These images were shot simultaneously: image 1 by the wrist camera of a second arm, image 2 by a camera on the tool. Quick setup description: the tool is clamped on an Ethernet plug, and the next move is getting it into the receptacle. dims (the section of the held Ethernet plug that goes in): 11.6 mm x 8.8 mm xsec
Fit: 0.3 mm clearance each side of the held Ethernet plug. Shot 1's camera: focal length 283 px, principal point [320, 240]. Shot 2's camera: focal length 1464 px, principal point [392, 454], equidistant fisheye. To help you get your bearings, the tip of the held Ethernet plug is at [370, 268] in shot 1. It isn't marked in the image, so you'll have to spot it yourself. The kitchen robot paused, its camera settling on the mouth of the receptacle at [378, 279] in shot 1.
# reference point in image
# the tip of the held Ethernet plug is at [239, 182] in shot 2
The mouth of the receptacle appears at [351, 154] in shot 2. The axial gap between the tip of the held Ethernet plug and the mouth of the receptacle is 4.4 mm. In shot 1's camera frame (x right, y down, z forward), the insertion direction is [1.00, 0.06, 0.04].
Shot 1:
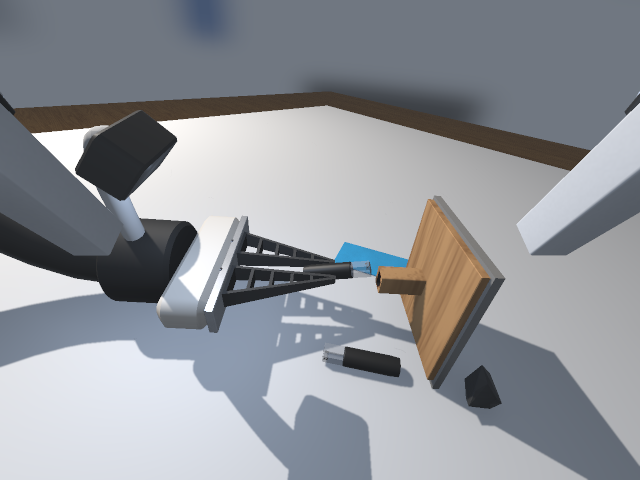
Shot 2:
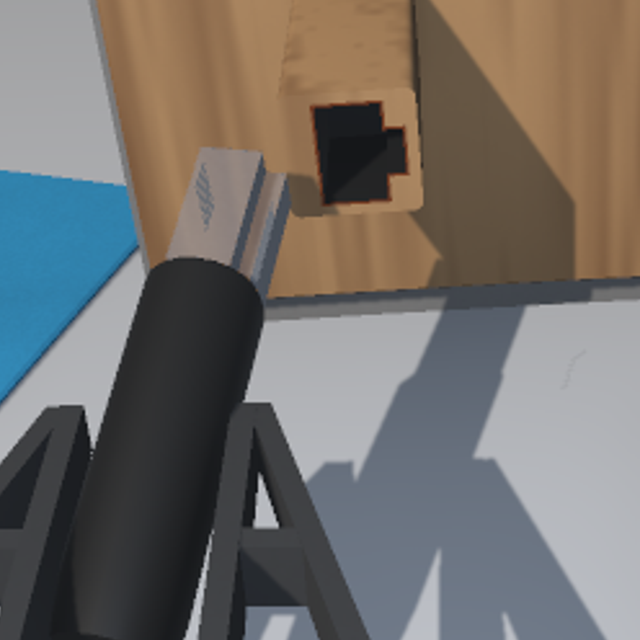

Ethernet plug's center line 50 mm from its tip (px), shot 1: [311, 272]
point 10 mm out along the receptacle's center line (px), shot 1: [365, 278]
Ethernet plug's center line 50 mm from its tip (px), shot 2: [120, 611]
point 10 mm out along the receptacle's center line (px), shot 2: [349, 202]
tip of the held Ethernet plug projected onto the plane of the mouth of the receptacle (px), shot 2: [242, 162]
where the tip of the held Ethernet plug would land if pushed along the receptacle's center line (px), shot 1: [376, 269]
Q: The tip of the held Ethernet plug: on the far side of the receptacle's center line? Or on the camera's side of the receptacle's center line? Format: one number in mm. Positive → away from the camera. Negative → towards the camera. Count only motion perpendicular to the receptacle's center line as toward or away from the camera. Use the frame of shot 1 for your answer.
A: 9.0
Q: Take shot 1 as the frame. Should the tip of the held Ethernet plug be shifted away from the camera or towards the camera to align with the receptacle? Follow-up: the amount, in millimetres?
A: towards, 9.0 mm
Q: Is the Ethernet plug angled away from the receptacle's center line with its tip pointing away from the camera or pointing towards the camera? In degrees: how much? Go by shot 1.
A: towards, 21°
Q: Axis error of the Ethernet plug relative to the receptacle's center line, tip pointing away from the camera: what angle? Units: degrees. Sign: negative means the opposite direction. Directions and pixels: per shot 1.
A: -21
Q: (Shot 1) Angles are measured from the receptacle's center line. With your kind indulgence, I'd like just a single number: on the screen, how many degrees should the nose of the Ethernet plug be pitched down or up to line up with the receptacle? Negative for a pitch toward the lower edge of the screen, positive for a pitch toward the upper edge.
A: -7°
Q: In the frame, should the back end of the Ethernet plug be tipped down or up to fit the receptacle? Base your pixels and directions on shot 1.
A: up
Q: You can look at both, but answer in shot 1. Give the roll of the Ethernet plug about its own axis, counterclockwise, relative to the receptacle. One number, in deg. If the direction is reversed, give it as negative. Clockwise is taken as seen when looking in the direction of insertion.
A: -3
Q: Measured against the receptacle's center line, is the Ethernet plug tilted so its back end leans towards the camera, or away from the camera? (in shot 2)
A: away
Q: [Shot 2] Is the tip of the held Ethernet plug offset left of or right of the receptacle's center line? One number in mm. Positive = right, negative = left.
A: -11.7
